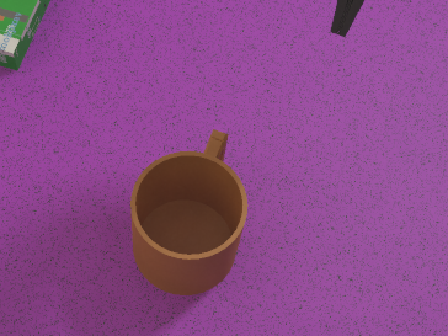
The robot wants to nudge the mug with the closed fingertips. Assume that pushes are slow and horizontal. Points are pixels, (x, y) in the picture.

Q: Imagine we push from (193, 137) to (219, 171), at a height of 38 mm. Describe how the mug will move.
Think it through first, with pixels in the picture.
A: In the picture, it goes mostly down.
The center of mass is at (189, 222).
The push's line passes right of the center of mass.
Pushing down, right of the center of mass, turns it clockwise.
Answer: It slides, and turns clockwise by about 20° (seen from above).
